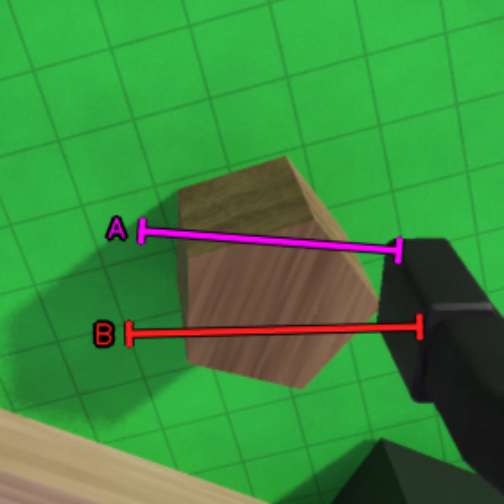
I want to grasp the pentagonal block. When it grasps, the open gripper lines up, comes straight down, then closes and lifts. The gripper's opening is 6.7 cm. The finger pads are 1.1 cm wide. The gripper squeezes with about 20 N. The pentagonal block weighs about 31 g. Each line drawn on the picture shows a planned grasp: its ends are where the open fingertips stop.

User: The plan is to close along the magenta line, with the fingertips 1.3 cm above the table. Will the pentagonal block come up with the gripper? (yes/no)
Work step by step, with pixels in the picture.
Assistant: Open fingertips: (141, 231) and (398, 250)
Way in: clear.
The fingers overlap it by 1.9 cm from their tips.
Width at the pads: 4.7 cm
Once gripped, the pads press on it head-on.
Weight: about 31 g
Center of mass: (262, 270), 0.7 cm horizontally from the middle of where it's gripped
The pads can hold that.
Answer: yes
